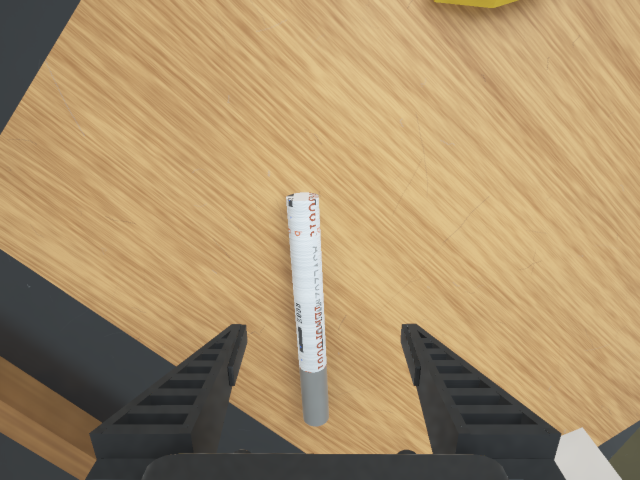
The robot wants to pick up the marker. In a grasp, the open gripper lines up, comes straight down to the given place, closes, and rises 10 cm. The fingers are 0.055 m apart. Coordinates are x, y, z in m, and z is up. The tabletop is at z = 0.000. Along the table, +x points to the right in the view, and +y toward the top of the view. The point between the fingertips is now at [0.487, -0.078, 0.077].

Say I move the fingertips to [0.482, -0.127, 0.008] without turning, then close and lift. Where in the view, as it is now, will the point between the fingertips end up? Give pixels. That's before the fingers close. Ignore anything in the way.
[314, 334]

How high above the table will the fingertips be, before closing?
0.008 m

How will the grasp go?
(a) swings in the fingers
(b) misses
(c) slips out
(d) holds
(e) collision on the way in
d

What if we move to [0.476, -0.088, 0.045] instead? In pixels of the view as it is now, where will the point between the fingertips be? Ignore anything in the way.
[299, 307]

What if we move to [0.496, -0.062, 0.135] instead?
[370, 429]

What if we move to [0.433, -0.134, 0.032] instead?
[219, 373]

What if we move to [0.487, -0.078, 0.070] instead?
[323, 322]

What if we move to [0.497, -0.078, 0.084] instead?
[354, 344]

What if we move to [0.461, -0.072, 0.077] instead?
[251, 317]

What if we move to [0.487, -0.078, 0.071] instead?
[323, 322]
